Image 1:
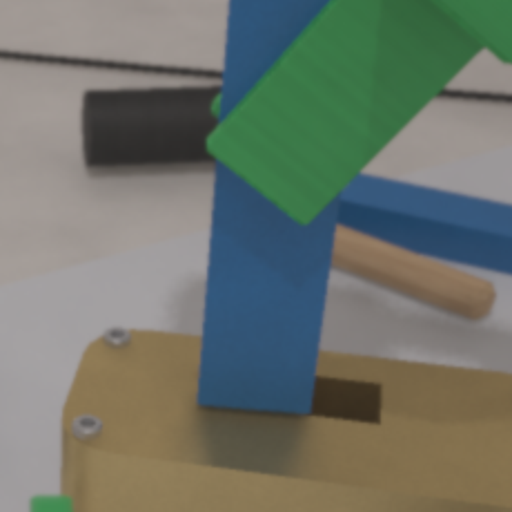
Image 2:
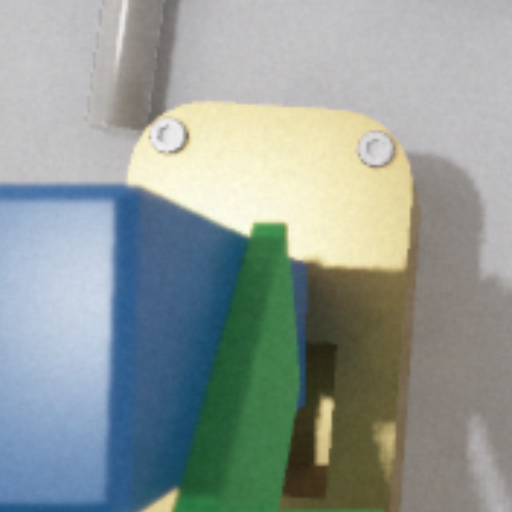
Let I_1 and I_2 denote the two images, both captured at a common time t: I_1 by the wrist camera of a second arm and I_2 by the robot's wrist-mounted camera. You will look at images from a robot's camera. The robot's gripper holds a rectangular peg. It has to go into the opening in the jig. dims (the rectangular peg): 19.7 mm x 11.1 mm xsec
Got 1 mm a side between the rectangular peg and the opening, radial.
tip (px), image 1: (253, 396)
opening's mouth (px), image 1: (319, 396)
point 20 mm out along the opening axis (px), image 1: (335, 298)
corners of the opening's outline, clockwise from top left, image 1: (262, 369), (382, 383), (380, 424), (256, 408)
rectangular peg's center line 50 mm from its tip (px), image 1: (282, 129)
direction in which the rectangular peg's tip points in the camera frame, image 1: [0.01, 0.80, 0.60]
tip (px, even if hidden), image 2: (267, 333)
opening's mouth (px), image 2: (285, 417)
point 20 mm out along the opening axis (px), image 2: (261, 433)
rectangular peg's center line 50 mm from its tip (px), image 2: (191, 338)
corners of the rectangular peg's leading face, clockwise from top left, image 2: (237, 272), (299, 272), (297, 395), (235, 395)
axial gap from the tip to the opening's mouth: 0.3 mm
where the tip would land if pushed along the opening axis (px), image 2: (267, 333)
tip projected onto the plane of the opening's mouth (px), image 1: (253, 398)

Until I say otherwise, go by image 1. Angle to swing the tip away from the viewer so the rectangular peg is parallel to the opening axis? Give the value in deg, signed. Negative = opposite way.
1

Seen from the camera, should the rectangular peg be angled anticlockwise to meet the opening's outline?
No

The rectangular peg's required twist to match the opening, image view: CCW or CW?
CW

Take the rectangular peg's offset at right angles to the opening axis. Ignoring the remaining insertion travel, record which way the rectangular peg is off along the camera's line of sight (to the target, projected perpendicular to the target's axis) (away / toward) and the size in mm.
Toward, 3.4 mm

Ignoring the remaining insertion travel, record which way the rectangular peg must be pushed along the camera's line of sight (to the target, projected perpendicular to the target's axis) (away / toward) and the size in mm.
Away, 3.4 mm

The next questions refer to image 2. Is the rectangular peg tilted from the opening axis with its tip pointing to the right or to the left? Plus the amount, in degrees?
left, 1°

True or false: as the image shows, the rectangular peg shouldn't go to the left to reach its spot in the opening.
True

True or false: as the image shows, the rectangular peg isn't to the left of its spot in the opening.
False

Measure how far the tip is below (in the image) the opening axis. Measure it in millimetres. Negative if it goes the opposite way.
-11.9

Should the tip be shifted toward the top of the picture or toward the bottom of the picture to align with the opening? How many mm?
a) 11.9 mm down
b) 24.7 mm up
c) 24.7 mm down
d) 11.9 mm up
a
